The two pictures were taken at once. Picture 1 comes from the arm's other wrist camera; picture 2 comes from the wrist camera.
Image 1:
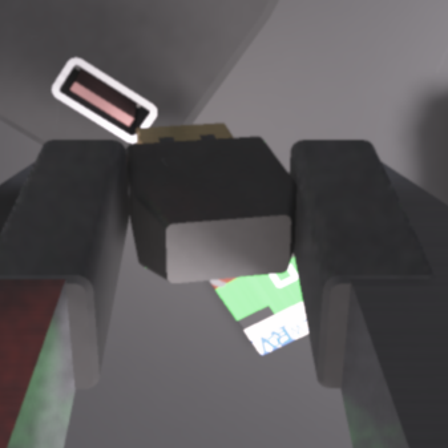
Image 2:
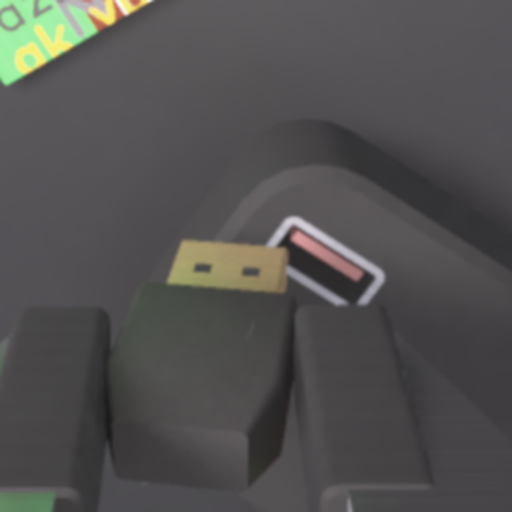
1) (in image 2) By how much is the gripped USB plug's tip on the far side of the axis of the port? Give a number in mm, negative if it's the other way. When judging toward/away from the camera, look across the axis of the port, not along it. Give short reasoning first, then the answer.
Image 2: tip at (234, 260), port at (323, 265)
Image 1: tip at (181, 140), port at (105, 101)
Let g be the gap along the axis, d the offset away from image 2's camera, and s the offset to the right in image 2
s ≈ -10.2 mm
In image 2 it looks -2.1 mm out along the axis: 0.47 g + 0.88 d + 0.06 s = -2.1
In image 1 it looks 1.7 mm out along the axis: 0.35 g - 0.84 d + 0.42 s = 1.7
Solving: g = 5.7 mm, d = -4.7 mm
Answer: -4.7
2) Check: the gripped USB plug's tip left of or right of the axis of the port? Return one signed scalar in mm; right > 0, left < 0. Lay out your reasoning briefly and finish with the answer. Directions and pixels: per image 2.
Tip at (234, 260), port at (323, 265)
Gap along the axis ≈ 5.6 mm
Pushed straight in, it lands at (233, 237)
Its miss has a component of 86.2 px left
Scale that way ≈ 8.46 px/mm
Offset = 86.2 / 8.46 = 10.2 mm
Answer: -10.2
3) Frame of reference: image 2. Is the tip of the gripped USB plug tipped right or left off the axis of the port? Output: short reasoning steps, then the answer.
Tip at (234, 260)
30 mm back along its center line: (185, 436)
If it were straight, that would be at (240, 422)
The difference has a component of 57.5 px left
At about 11.14 px/mm, that's 57.5 / 11.14 = 5.2 mm
Its rear end leans asin(5.2 / 30) = 10° that way, so its tip points right
Answer: Right
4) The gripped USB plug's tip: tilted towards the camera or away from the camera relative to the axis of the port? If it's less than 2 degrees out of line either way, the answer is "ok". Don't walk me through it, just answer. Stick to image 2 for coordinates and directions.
Towards
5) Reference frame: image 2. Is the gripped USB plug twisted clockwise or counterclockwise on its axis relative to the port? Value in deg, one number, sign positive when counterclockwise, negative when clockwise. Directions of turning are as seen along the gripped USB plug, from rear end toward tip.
35
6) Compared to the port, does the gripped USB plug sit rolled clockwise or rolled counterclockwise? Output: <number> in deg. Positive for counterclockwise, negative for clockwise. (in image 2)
35
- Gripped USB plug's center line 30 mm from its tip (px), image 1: (224, 237)
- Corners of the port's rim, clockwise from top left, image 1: (75, 63), (151, 111), (133, 137), (57, 90)
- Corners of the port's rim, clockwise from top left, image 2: (292, 222), (377, 276), (354, 307), (269, 253)
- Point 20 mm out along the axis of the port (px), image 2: (341, 359)
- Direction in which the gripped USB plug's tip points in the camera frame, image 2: [0.17, -0.28, 0.94]
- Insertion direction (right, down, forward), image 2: [0.01, -0.22, 0.98]
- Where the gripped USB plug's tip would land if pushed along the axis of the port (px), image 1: (182, 125)
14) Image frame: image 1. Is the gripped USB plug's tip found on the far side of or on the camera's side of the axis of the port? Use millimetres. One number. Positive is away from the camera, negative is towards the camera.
1.3
